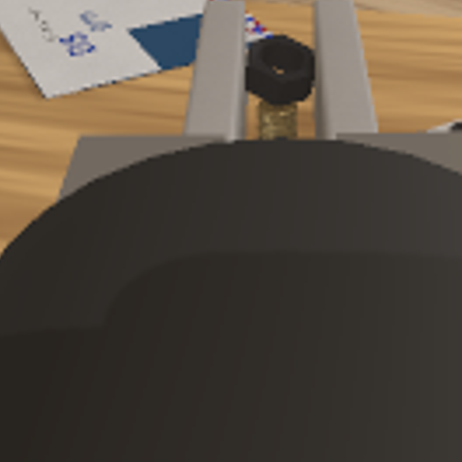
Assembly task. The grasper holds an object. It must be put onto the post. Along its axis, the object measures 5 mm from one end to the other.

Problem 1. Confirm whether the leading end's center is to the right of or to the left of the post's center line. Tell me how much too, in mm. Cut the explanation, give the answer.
left, 0.1 mm

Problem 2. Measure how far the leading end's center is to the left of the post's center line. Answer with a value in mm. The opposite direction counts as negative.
0.1

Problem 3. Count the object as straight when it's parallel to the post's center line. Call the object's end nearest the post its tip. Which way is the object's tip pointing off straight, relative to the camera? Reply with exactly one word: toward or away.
away

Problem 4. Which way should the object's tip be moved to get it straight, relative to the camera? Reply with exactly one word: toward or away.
toward

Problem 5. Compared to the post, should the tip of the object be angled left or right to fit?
Right.

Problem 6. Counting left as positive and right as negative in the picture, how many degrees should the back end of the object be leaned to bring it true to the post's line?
11°

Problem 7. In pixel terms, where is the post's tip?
(277, 104)

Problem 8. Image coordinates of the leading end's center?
(276, 83)

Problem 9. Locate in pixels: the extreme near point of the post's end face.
(277, 113)

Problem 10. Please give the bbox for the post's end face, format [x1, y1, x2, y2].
[258, 95, 296, 113]

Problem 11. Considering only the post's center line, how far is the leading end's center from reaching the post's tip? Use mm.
3.5 mm

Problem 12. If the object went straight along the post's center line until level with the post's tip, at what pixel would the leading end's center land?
(276, 104)

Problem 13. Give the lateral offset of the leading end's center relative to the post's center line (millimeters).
0.1 mm

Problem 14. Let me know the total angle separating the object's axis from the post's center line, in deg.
18°
